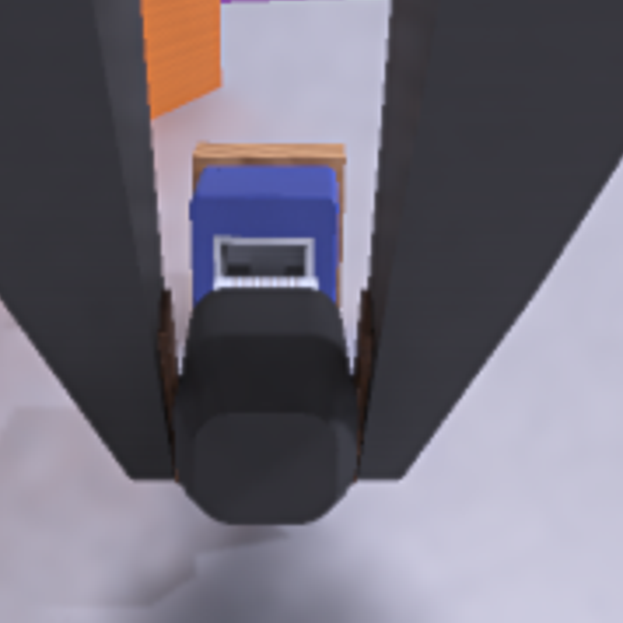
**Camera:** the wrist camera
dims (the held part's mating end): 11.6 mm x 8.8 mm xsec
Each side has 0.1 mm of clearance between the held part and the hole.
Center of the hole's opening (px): (263, 269)
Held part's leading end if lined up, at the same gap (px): (254, 339)
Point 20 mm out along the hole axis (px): (258, 314)

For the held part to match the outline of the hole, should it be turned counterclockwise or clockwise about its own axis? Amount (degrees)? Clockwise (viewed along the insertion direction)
0°
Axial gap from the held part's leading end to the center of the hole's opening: 29 mm

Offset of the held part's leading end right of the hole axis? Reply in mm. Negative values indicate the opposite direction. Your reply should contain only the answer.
1

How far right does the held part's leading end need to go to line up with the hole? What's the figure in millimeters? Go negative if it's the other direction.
-1

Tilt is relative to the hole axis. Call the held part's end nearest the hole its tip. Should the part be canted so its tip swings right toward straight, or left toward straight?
Right

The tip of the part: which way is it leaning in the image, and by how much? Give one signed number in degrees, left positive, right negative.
2°
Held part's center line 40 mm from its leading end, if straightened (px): (250, 446)
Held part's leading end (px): (266, 306)
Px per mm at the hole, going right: 7.2
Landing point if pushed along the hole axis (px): (273, 241)
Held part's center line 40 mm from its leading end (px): (266, 444)
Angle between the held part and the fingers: 61°

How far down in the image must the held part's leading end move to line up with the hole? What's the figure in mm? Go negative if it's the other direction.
4

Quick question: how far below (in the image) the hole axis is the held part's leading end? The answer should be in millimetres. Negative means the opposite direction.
-4
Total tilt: 2°
